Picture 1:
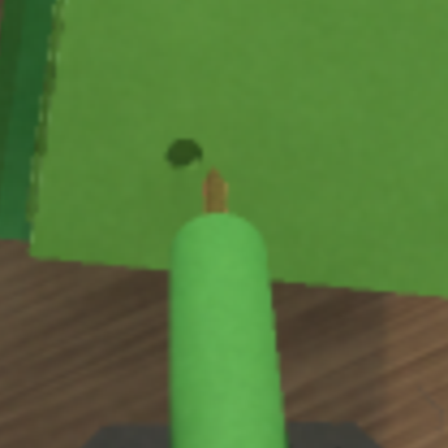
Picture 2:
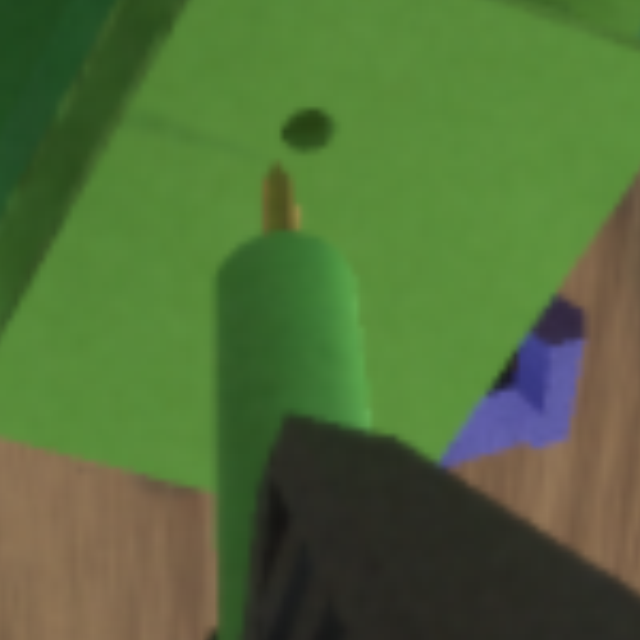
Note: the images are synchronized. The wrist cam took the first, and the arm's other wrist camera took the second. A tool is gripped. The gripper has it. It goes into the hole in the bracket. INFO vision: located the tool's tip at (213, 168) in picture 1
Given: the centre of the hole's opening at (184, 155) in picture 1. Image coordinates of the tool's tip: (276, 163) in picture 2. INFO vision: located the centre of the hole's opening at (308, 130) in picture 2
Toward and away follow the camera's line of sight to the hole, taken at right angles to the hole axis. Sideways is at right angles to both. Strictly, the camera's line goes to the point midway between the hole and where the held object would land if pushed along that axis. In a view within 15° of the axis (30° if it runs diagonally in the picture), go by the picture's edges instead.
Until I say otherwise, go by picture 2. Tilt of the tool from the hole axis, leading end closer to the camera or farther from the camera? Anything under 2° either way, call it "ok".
Farther
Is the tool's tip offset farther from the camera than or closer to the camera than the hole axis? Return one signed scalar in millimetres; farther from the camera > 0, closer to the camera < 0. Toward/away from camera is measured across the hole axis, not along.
2
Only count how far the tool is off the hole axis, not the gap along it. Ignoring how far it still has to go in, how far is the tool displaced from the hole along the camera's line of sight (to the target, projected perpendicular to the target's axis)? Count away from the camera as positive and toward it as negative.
+2 mm
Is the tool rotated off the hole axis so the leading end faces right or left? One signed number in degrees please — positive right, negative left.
5
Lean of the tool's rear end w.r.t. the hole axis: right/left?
Left
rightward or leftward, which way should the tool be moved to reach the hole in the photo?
rightward
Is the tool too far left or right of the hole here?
left
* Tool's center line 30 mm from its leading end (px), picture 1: (224, 369)
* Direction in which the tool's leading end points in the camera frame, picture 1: [-0.01, -0.39, 0.92]
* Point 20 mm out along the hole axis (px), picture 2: (368, 359)
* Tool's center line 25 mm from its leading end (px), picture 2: (291, 403)
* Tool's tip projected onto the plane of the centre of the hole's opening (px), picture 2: (275, 161)
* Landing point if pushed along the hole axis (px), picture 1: (213, 167)
